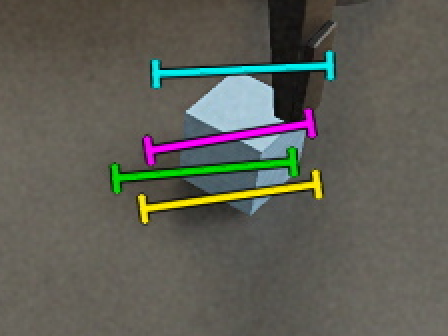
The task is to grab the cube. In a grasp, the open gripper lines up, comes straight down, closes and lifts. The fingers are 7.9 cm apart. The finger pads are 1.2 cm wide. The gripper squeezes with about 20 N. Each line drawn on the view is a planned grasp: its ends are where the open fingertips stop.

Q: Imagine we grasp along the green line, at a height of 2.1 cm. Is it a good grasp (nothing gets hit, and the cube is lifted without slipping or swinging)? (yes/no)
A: no
